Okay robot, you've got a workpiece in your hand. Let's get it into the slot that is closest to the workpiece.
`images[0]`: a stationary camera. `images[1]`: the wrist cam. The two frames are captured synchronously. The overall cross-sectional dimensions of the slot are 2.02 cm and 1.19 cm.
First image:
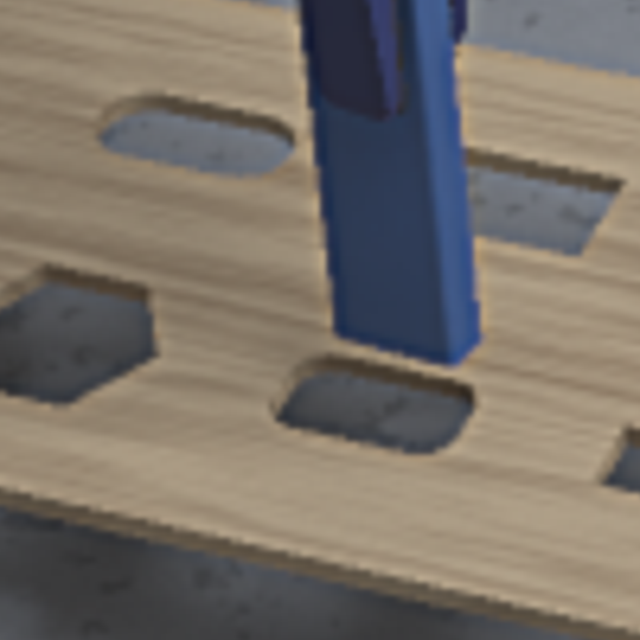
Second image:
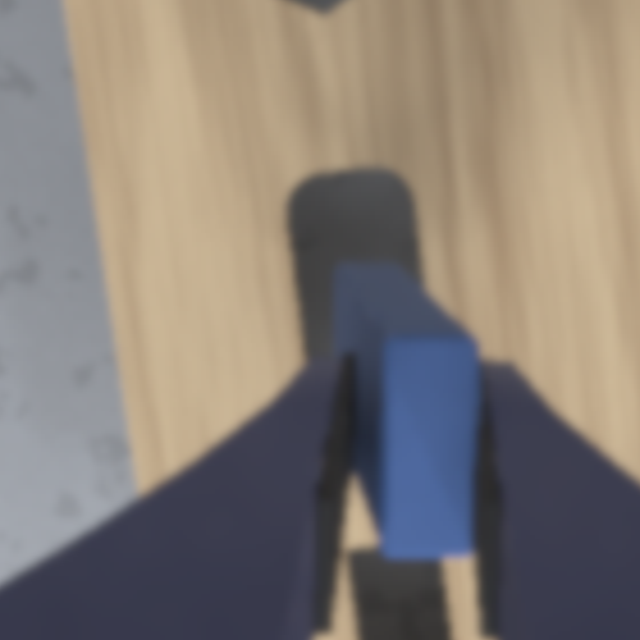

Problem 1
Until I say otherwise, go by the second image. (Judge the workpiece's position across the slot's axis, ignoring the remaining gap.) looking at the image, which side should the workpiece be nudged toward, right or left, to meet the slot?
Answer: left
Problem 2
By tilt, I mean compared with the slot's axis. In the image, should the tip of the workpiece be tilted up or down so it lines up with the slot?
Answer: up
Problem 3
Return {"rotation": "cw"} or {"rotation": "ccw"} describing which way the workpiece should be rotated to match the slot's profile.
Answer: {"rotation": "ccw"}
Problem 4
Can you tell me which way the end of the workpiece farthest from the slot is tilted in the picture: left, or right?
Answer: Right
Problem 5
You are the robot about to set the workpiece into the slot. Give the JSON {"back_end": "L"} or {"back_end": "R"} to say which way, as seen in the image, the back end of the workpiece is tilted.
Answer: {"back_end": "R"}
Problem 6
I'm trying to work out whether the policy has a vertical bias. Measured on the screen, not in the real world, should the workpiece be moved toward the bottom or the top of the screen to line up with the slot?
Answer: Top
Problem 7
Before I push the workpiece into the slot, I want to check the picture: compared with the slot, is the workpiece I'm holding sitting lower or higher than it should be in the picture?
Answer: lower
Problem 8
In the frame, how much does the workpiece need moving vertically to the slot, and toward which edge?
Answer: 4.3 mm, toward the top edge
